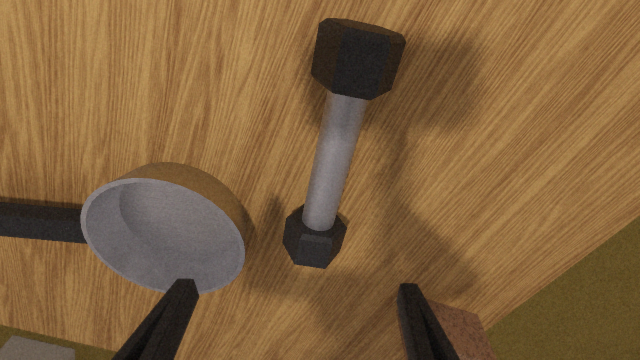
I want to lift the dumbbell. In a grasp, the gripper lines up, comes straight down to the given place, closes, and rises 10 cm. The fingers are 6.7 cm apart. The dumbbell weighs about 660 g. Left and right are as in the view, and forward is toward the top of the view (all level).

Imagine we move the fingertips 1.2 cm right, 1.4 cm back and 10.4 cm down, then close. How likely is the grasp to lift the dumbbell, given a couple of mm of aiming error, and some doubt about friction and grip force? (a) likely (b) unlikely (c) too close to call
b

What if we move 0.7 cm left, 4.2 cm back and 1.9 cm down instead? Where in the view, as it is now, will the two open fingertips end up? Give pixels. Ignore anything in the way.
(217, 311) and (362, 314)

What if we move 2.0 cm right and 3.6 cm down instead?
(273, 219) and (430, 221)

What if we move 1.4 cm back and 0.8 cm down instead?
(213, 293) and (389, 297)

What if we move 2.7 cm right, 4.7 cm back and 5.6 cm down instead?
(297, 259) and (416, 261)

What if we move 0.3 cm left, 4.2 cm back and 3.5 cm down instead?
(235, 283) and (368, 286)

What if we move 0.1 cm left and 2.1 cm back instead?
(206, 324) and (386, 329)

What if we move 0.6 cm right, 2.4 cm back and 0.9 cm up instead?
(218, 351) and (409, 356)

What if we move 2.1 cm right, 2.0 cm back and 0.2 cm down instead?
(266, 317) and (447, 322)
